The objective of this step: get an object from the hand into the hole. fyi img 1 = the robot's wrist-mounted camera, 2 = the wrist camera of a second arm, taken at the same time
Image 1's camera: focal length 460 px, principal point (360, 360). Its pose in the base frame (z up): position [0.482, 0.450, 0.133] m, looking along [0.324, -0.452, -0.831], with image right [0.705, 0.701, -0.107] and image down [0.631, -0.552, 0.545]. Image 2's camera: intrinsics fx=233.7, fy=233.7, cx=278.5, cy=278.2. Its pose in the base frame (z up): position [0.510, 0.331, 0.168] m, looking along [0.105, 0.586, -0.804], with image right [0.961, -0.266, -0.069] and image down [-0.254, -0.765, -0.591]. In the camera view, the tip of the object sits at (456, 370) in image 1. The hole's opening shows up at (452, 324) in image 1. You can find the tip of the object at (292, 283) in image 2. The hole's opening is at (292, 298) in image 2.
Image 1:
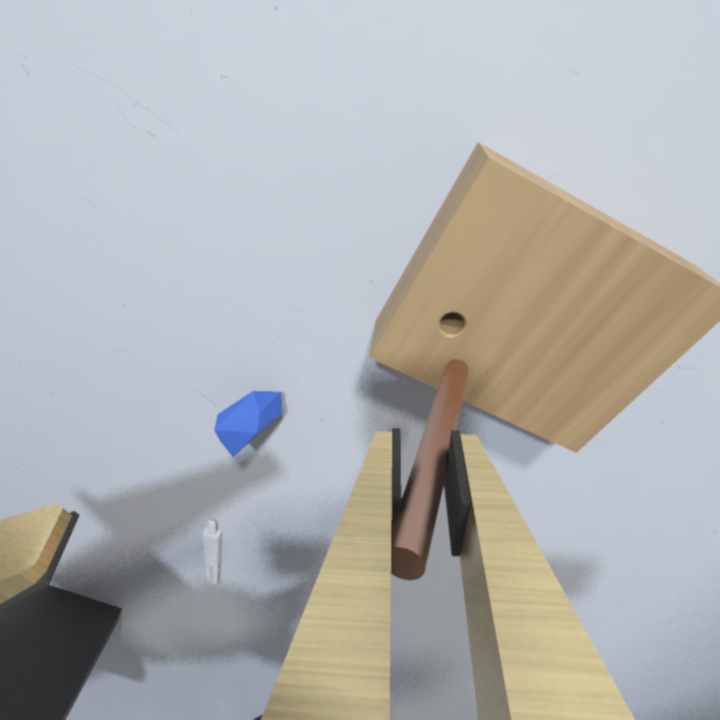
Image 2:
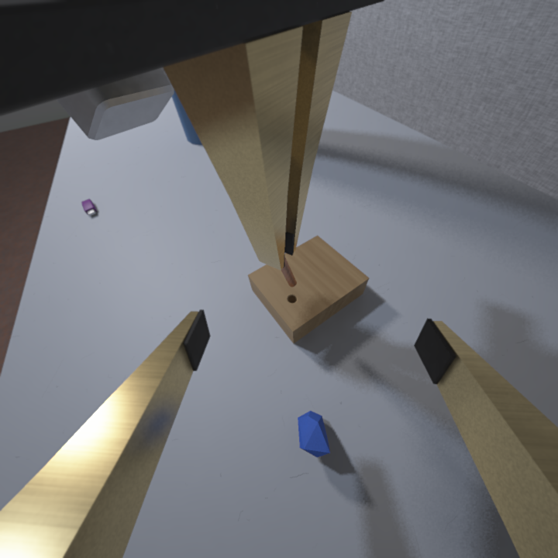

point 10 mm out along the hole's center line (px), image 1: (454, 343)
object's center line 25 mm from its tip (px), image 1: (441, 427)
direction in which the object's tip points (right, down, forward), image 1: [0.30, -0.41, 0.86]
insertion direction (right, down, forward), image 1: [0.11, -0.55, 0.83]
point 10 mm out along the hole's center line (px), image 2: (291, 291)
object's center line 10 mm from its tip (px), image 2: (288, 275)
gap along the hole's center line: 20.4 mm
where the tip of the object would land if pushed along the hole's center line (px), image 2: (293, 299)
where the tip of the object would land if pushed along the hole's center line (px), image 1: (451, 327)
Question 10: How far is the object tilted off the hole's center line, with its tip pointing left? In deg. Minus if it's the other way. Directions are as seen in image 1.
-9
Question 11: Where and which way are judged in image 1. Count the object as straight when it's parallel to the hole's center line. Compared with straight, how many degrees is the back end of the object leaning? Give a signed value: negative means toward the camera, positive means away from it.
-10°
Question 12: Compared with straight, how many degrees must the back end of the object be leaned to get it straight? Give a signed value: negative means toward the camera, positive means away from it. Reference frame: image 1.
+10°
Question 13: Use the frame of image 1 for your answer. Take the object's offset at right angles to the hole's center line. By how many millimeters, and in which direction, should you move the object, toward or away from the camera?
0.8 mm toward the camera
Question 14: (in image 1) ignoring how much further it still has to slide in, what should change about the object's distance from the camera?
make it closer
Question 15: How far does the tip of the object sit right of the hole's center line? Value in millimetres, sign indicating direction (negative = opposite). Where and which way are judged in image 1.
-0.3
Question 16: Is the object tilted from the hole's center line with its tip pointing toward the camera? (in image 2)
no
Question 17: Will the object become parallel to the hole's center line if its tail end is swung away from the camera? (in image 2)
yes
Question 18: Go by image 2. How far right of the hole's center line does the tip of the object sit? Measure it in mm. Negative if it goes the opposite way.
+0.7
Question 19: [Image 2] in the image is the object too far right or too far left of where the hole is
too far right
